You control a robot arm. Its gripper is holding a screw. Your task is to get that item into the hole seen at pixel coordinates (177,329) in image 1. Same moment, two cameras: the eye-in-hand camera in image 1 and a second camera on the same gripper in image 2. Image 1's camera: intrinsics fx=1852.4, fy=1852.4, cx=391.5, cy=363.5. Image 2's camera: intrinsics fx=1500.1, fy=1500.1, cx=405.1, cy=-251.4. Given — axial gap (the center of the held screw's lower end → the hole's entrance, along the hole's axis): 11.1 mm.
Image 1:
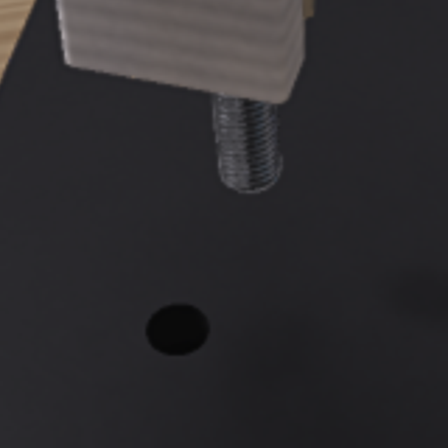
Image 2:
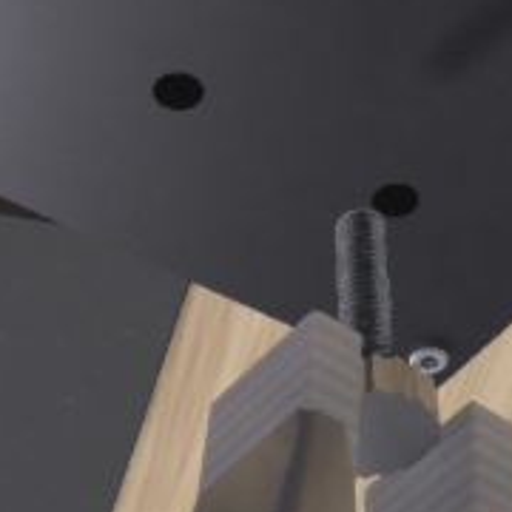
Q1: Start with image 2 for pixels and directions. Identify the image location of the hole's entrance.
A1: (395, 200)
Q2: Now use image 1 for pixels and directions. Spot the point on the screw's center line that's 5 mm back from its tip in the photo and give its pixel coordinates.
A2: (246, 129)
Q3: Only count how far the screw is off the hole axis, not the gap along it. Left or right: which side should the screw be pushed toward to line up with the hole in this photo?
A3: left
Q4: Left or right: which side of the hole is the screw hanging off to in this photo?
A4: right
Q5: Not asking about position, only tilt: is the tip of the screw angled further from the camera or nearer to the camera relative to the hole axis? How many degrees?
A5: 0.0°
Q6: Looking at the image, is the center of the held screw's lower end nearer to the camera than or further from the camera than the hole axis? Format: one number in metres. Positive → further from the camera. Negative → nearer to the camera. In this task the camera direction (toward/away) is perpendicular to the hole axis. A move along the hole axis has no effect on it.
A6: 0.0066
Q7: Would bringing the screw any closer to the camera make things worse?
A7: No
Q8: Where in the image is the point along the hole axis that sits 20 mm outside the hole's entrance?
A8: (153, 173)
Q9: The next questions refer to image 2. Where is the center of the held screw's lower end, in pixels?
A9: (360, 224)
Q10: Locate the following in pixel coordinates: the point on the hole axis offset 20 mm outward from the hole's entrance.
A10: (407, 358)
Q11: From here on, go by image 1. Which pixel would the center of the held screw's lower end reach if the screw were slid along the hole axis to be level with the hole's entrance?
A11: (258, 255)
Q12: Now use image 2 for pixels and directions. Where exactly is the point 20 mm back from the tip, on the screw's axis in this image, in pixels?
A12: (369, 402)
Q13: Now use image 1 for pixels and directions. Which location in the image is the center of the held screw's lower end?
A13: (250, 171)
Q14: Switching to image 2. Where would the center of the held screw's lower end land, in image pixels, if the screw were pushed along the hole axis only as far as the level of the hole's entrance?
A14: (356, 141)
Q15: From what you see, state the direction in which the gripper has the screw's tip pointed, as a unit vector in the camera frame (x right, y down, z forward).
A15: [-0.06, -0.50, 0.86]
